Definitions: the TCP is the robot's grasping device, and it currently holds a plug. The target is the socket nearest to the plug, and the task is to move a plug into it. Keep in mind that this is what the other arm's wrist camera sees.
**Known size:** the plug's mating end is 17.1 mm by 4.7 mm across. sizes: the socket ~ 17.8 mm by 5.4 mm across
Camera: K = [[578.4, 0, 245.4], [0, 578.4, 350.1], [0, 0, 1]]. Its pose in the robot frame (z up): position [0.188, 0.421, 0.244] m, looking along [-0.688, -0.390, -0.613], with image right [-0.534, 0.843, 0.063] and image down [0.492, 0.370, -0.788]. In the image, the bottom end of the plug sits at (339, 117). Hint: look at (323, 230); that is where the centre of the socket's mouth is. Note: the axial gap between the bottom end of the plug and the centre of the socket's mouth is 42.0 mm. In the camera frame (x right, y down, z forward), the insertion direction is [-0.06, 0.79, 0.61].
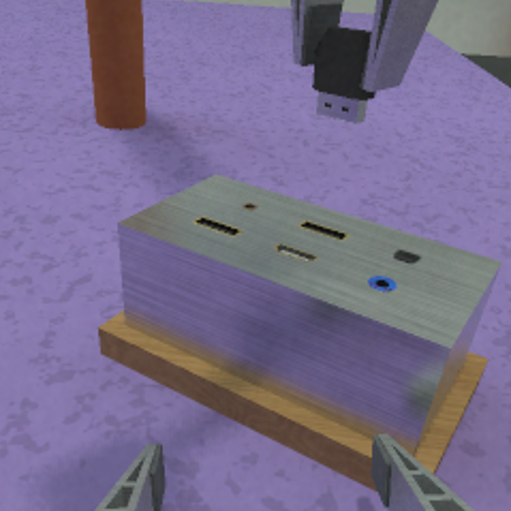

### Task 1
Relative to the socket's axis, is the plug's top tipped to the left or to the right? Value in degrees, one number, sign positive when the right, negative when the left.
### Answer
-2
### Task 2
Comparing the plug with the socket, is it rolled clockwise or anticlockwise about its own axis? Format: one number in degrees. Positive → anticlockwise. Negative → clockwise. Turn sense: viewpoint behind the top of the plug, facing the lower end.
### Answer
-15
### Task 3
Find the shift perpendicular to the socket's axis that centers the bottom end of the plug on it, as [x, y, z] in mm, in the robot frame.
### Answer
[-1.4, 0.0, 0.0]
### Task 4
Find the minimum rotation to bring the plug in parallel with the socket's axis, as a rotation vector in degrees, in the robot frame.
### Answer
[-3, 2, 0]
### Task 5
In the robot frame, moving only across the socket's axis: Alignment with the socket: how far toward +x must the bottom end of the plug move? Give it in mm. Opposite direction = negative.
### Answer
-1.4
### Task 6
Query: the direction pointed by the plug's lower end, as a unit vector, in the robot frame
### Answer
[0.03, 0.05, -1.00]
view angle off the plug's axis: 78°
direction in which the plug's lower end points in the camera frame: [-0.03, 0.82, 0.57]
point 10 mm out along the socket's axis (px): (327, 205)
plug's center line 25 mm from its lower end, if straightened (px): (353, 34)
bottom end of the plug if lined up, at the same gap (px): (341, 116)
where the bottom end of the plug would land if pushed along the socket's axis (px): (322, 231)
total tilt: 4°
